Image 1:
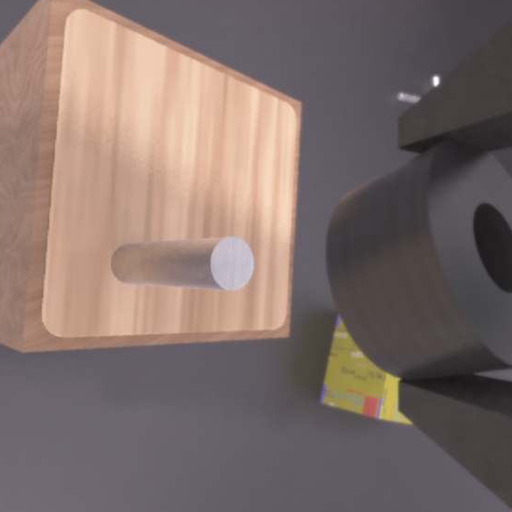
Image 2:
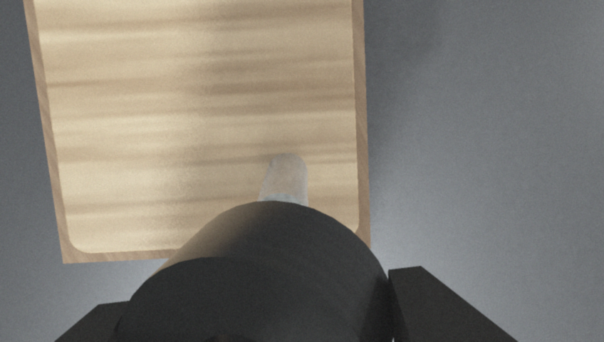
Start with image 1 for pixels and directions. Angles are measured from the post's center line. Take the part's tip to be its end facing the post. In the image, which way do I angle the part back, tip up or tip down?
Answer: Tip up
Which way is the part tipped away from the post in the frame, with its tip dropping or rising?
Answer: dropping
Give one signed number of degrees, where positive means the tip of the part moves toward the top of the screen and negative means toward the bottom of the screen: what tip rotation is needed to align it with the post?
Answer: 15.4
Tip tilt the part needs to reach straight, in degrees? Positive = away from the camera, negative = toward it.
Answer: -4.5°
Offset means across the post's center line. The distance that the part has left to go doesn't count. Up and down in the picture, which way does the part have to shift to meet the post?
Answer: Up
